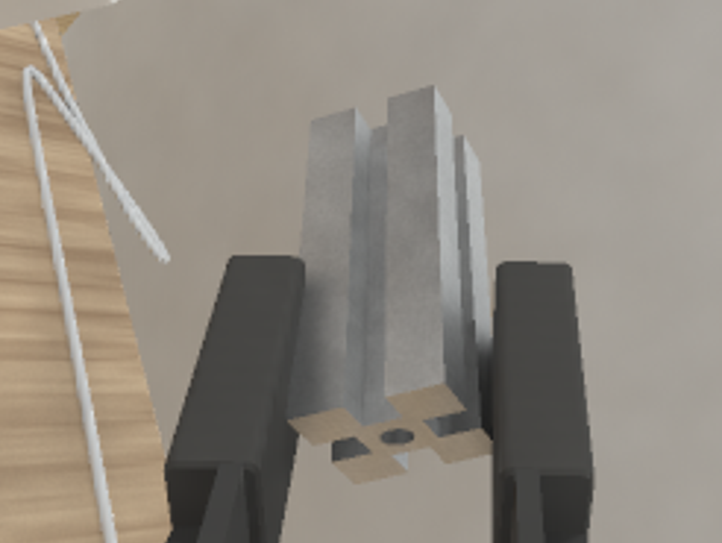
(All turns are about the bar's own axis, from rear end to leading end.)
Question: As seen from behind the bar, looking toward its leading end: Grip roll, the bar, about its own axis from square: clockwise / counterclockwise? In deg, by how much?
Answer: counterclockwise, 21°
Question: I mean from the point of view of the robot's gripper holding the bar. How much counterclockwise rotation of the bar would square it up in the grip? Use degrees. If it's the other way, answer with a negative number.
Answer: -21
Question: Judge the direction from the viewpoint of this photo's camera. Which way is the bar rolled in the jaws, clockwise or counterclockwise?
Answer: counterclockwise
